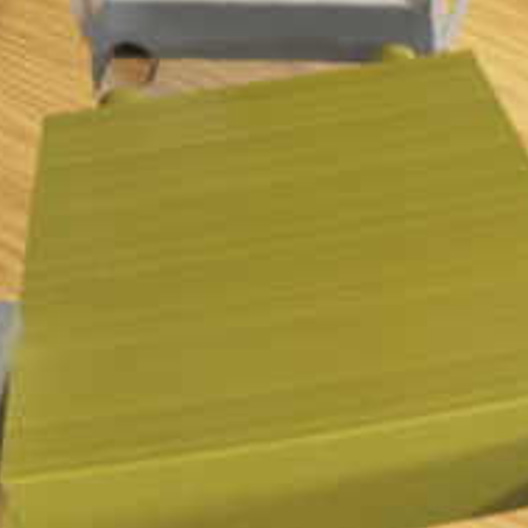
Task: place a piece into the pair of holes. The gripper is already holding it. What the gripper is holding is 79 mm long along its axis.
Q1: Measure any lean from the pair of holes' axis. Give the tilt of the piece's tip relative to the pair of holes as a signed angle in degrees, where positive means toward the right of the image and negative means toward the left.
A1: -9°

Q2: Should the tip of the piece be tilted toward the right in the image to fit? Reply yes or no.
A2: yes

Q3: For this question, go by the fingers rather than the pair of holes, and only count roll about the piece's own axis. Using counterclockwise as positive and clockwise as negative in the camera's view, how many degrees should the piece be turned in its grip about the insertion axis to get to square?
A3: -8°

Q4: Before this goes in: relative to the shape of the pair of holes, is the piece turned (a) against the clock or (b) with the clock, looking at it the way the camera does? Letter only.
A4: a

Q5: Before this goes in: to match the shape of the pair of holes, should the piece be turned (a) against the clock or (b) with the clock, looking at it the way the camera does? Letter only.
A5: b

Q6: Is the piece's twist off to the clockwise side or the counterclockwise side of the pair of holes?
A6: counterclockwise
